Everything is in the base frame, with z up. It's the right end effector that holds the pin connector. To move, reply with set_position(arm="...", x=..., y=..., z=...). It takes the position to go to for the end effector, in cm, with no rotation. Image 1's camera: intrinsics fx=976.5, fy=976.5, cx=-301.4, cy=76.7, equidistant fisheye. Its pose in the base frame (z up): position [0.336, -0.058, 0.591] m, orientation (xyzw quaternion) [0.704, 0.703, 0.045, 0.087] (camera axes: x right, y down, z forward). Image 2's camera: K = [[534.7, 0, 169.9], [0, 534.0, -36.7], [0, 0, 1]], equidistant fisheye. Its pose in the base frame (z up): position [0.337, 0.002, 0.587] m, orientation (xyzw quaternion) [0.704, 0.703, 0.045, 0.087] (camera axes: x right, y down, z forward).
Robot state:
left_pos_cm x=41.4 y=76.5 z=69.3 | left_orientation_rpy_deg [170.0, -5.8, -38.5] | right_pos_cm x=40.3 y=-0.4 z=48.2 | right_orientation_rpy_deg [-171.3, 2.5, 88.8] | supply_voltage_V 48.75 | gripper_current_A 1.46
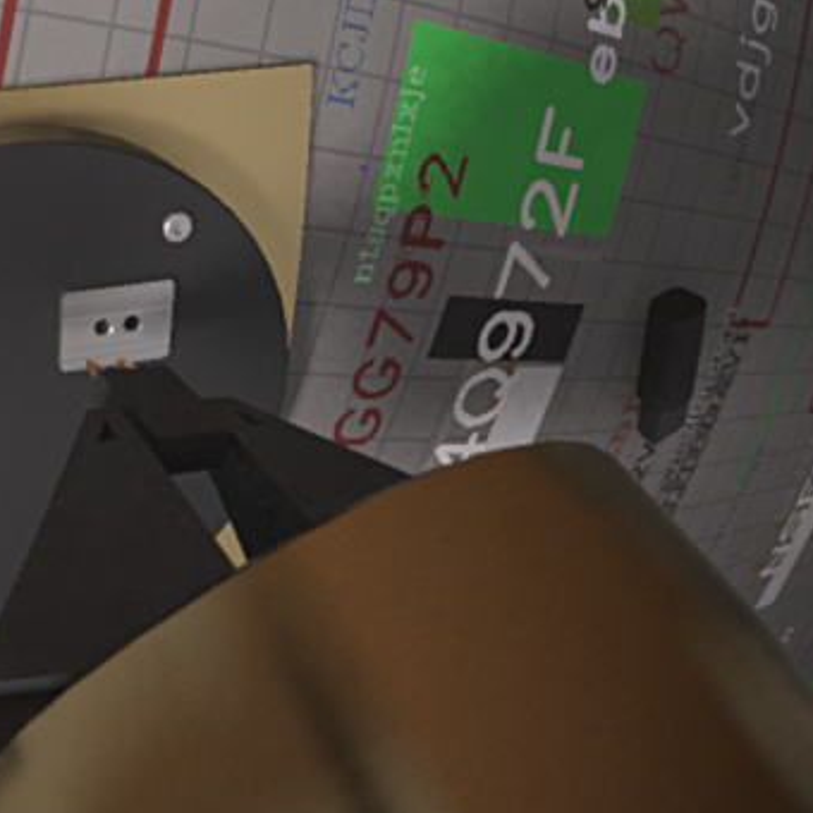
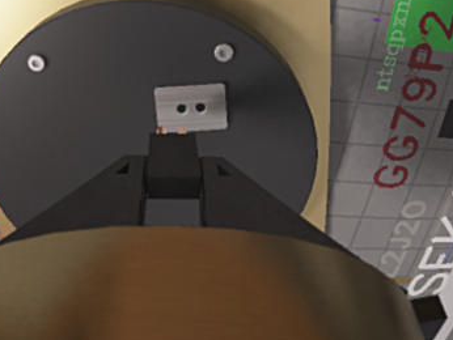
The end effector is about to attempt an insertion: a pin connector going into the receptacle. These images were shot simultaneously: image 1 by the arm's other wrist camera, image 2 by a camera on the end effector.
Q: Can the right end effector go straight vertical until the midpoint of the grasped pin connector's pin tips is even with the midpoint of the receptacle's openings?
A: set_position(arm="right", x=40.3, y=-0.4, z=47.3)
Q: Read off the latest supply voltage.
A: 48.75 V
